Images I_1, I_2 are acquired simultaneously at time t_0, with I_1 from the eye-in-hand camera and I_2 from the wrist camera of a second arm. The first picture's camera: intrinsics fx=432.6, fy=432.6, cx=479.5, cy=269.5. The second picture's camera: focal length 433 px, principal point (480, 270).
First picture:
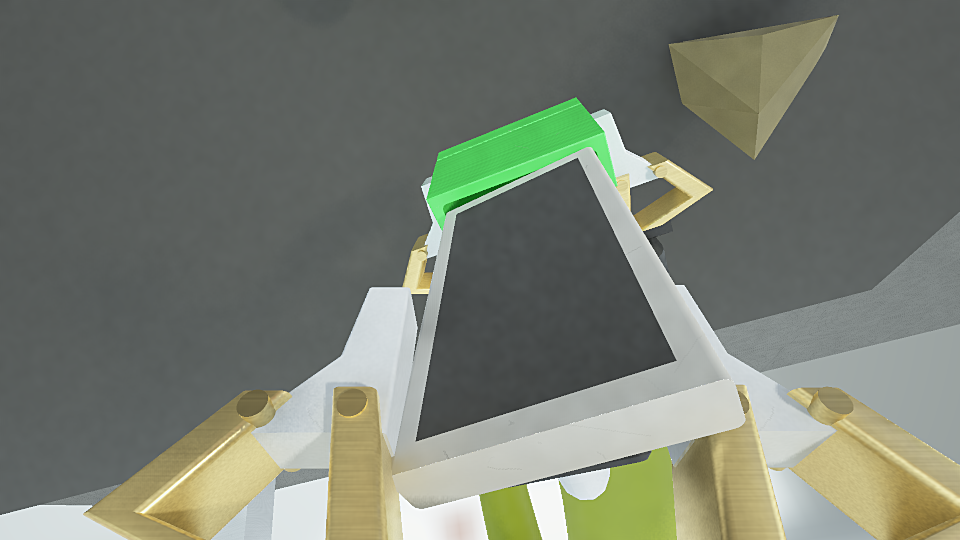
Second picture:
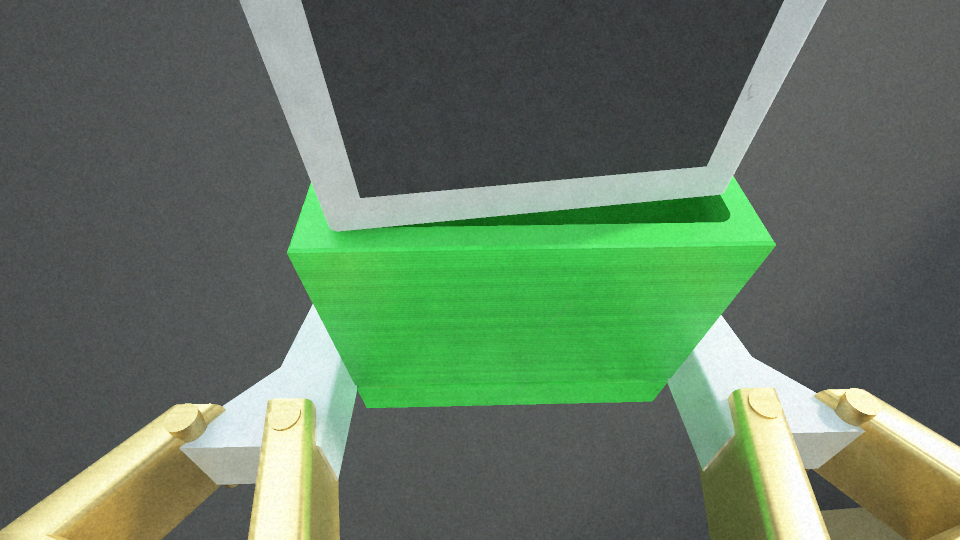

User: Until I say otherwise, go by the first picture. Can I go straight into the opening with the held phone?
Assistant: Not yet. Turn the held phone 5° clockwise, as seen from its tail end. Then push it straight in.
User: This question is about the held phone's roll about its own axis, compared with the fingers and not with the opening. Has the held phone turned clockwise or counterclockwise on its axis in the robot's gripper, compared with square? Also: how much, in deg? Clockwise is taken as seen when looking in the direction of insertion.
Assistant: counterclockwise, 26°
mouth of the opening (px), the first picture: (521, 193)
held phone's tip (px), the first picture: (520, 194)
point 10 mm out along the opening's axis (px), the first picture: (523, 206)
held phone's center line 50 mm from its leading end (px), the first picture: (530, 278)
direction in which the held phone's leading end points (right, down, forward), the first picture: [0.03, -0.54, 0.84]
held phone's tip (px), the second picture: (526, 187)
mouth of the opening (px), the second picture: (527, 195)
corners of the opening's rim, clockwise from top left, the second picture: (339, 171), (704, 167), (735, 222), (323, 228)
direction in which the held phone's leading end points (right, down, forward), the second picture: [0.02, 0.64, 0.77]
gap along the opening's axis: 1 mm
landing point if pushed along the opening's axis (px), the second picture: (526, 194)
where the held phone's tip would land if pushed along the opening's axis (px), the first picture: (520, 192)
